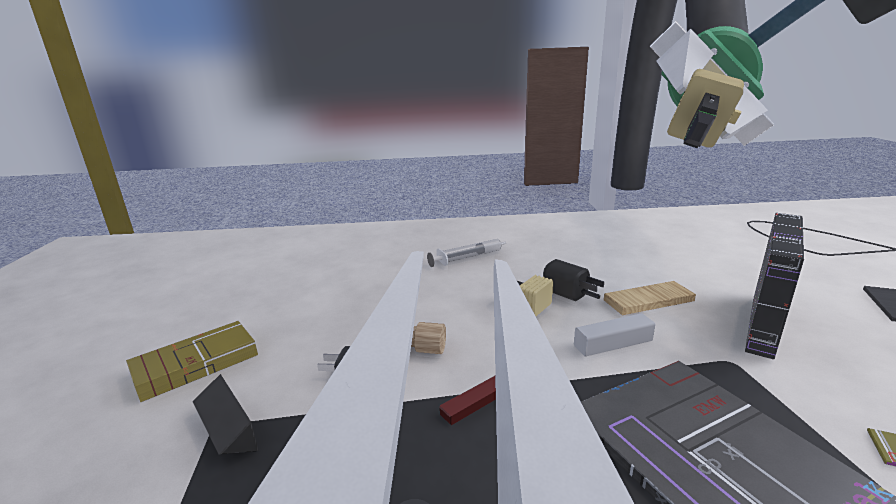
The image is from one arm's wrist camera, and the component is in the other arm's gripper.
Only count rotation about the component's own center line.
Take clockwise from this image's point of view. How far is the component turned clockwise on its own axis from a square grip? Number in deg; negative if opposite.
-27

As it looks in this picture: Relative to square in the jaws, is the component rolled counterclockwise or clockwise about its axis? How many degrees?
Counterclockwise, 27 degrees

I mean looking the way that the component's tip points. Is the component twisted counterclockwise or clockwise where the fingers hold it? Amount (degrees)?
Clockwise, 27 degrees
